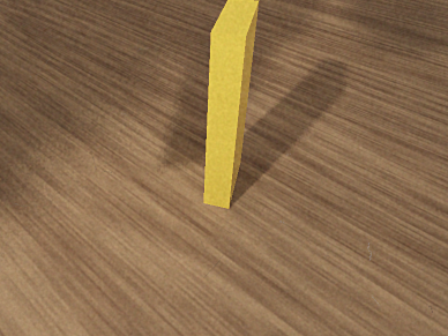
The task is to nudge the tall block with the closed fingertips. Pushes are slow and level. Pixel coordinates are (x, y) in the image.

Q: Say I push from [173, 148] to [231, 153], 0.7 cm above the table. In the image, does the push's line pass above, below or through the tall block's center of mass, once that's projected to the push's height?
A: Above it

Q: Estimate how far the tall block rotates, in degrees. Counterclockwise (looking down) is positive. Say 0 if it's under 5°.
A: -39
